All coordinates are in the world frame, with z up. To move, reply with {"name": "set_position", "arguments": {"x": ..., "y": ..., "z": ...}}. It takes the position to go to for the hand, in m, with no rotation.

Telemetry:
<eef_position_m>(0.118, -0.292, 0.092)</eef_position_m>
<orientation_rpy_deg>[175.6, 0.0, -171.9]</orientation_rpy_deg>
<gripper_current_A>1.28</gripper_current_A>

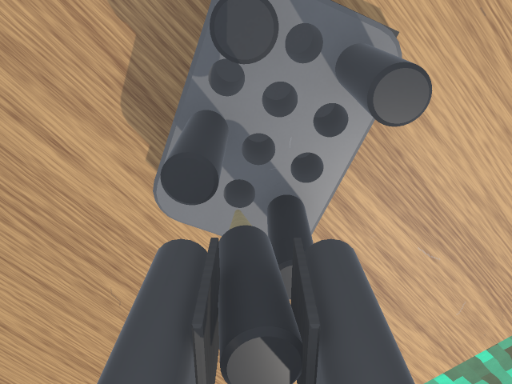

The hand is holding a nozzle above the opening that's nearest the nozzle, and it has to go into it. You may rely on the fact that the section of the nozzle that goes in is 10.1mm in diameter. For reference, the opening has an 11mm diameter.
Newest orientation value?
[175.6, 0.0, -171.9]

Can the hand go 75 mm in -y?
{"name": "set_position", "arguments": {"x": 0.118, "y": -0.367, "z": 0.092}}
